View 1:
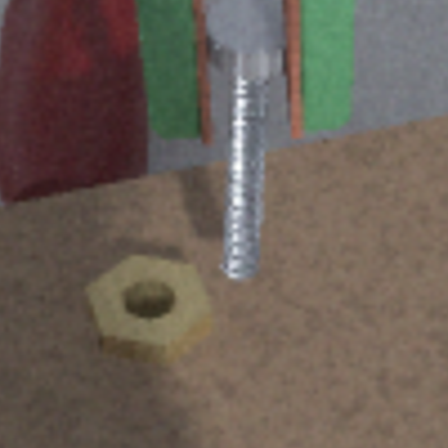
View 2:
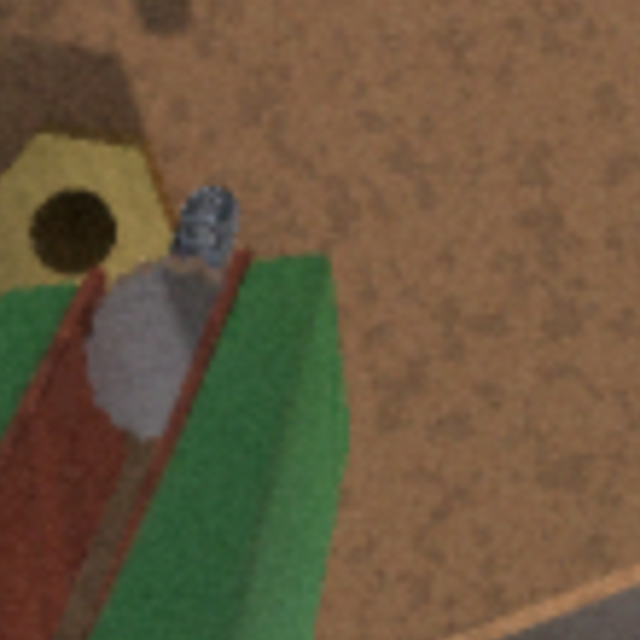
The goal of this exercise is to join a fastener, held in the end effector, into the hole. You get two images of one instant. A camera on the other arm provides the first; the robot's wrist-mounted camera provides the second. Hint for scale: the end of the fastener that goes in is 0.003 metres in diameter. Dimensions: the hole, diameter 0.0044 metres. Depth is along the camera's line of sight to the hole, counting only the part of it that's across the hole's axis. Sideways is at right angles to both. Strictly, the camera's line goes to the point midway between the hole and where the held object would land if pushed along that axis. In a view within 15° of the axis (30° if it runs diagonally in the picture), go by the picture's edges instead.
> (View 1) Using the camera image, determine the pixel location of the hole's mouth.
x=149, y=299
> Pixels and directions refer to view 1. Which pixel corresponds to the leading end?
x=240, y=268
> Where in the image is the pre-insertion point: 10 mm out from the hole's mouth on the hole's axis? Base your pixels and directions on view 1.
x=145, y=211
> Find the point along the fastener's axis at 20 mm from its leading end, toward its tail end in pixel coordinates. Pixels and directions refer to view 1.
x=249, y=74
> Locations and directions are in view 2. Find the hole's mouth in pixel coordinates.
x=73, y=232
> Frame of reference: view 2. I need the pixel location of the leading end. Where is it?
x=211, y=214
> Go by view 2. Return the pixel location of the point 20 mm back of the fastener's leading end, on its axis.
x=177, y=323
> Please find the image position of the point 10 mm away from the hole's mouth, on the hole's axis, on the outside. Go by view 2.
x=41, y=294
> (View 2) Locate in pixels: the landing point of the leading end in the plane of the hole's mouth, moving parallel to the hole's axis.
x=217, y=199
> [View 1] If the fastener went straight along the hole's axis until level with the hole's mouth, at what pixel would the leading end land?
x=240, y=289
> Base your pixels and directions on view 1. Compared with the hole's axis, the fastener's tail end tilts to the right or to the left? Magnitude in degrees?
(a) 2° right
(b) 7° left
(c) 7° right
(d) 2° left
a
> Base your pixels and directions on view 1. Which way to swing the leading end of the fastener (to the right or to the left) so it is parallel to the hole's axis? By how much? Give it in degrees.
right, 2°
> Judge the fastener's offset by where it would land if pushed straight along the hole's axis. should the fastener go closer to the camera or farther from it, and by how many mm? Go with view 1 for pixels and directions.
closer to the camera, 1 mm
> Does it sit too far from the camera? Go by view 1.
Yes.
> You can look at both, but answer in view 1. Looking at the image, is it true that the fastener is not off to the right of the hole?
No
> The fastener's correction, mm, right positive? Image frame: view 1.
-7 mm
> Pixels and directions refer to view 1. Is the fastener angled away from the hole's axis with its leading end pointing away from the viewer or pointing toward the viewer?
toward
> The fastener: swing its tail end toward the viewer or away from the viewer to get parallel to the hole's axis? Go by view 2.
away
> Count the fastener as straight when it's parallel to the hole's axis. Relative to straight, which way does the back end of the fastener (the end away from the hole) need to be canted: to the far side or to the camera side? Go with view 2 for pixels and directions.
Far side
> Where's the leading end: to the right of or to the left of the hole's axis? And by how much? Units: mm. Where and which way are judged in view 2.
right, 6 mm
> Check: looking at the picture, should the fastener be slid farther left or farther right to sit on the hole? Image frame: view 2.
Farther left
